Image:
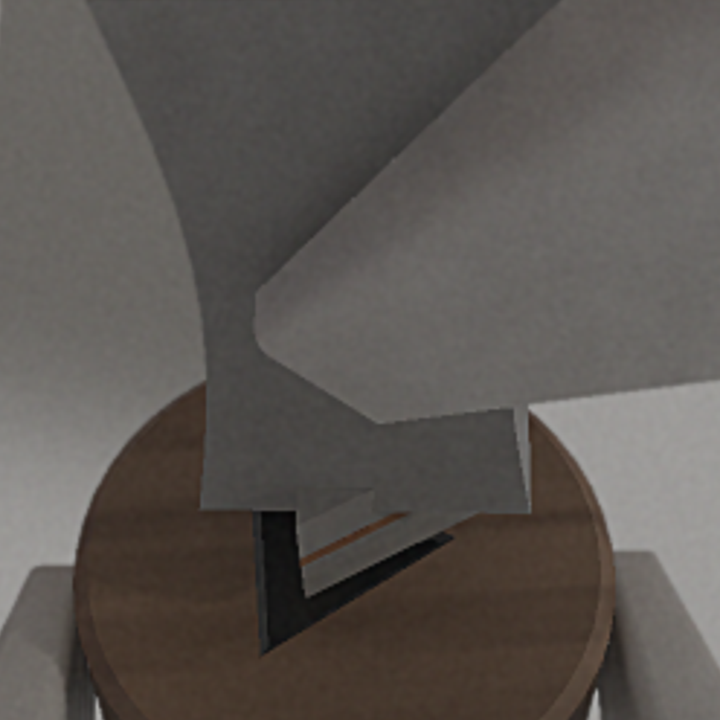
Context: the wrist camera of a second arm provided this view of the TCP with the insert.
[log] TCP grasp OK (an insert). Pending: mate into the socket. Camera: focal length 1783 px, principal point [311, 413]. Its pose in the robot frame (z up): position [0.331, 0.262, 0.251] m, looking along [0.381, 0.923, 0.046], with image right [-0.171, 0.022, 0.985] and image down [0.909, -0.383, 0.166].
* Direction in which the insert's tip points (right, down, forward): [0.05, 0.52, 0.85]
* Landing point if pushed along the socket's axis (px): [368, 533]
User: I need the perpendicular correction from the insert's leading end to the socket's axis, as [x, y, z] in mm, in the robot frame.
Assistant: [1.3, -1.0, -3.3]
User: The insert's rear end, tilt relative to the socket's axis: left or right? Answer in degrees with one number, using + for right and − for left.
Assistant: -2
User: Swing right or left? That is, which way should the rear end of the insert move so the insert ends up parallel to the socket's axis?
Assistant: Right
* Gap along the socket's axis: 3.4 mm
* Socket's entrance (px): [321, 546]
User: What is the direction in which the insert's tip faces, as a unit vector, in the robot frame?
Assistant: [0.79, 0.59, 0.18]
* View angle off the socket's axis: 30°
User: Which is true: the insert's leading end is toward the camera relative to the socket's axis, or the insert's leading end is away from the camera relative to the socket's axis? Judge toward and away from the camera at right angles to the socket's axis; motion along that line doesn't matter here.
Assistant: Away
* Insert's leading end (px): [369, 509]
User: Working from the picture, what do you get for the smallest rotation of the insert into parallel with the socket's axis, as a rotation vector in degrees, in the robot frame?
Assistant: [-1, 2, -3]
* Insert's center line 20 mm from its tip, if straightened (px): [371, 347]
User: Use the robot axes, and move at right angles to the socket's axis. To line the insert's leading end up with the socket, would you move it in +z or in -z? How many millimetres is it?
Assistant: -z, 3.3 mm
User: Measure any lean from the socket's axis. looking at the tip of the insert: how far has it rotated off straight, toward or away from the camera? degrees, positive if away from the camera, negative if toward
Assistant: +3°
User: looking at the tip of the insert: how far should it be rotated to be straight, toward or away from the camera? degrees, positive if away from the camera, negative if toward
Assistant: -3°
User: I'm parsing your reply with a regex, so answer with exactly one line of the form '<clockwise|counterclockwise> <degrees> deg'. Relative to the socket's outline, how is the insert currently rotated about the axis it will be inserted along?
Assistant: clockwise 6 deg
